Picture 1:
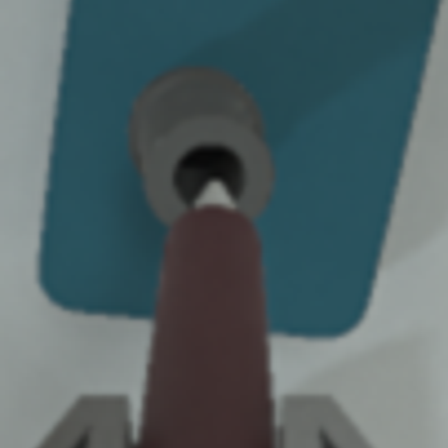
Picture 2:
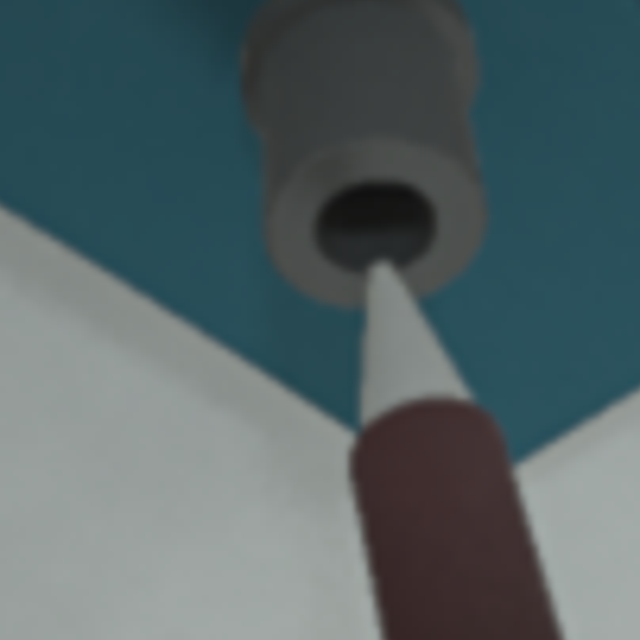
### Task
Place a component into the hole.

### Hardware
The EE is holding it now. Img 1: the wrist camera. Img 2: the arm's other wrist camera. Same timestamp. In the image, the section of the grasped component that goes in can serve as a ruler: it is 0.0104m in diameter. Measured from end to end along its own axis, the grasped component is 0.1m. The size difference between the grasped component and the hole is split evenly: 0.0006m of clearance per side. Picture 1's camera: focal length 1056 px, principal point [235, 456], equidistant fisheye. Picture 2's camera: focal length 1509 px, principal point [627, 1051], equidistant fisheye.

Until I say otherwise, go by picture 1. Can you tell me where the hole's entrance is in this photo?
[209, 178]
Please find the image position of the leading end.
[215, 187]
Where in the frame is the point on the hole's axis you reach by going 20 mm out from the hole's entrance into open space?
[222, 218]
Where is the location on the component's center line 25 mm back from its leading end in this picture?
[213, 245]
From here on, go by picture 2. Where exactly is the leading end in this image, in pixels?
[381, 272]
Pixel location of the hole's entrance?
[376, 228]
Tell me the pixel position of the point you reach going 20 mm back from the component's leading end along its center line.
[414, 406]
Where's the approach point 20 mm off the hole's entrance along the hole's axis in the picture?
[392, 369]
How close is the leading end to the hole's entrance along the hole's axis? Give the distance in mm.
6 mm
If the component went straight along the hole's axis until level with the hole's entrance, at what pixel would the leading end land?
[376, 231]
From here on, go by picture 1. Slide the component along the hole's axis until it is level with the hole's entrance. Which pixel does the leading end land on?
[211, 176]
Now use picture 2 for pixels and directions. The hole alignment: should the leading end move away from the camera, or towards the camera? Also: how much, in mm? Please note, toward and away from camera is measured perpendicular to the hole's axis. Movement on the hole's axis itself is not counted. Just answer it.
0 mm
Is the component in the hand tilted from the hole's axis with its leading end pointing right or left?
left
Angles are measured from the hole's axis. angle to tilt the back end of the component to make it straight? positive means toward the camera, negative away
-5°
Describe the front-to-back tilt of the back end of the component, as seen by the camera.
Leaning toward the camera
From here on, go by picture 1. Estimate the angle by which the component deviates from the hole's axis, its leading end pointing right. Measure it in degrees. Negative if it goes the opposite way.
6
